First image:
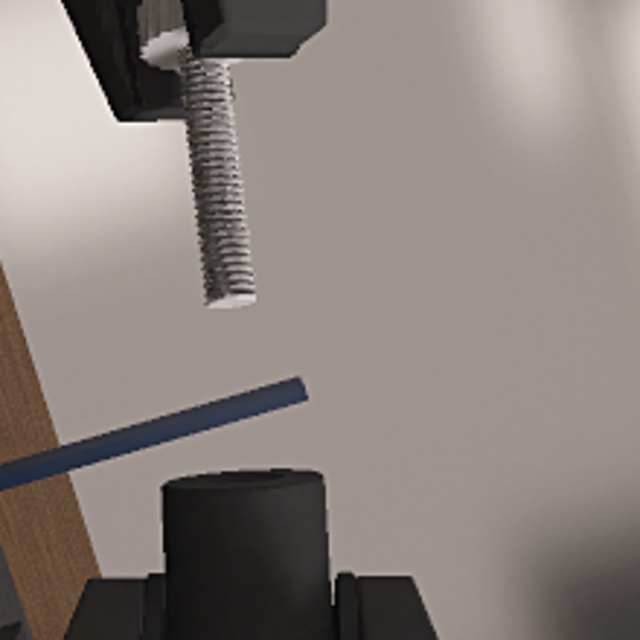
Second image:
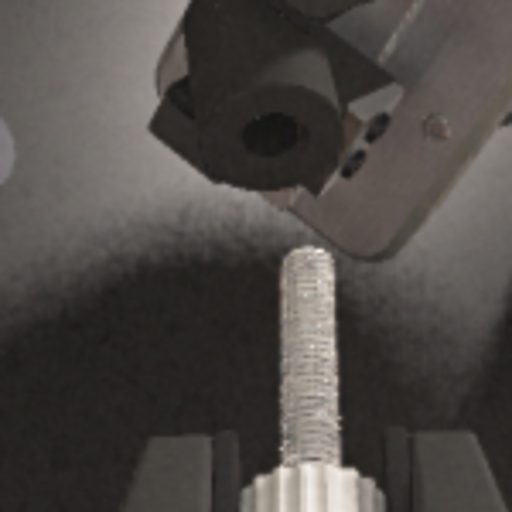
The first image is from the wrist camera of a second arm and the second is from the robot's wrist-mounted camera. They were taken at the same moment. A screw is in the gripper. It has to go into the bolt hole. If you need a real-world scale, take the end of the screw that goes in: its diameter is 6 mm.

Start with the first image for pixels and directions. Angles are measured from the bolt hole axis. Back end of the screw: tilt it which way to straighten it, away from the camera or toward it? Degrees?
Toward the camera, 7°

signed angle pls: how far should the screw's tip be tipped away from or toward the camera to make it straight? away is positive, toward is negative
+7°

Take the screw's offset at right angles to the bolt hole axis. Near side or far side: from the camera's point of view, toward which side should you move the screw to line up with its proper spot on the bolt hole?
Far side

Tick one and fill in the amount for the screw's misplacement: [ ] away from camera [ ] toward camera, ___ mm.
Toward camera, 1.8 mm
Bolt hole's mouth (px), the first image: [242, 478]
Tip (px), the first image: [231, 303]
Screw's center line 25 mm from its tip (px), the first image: [206, 95]
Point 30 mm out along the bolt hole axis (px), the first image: [228, 214]
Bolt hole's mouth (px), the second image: [272, 141]
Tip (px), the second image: [307, 263]
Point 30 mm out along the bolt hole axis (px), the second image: [308, 331]
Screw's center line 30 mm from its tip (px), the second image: [311, 497]
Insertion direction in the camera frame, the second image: [-0.15, -0.64, 0.75]
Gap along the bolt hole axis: 19.6 mm
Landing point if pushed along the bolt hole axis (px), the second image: [284, 146]
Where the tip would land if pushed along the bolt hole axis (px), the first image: [240, 480]
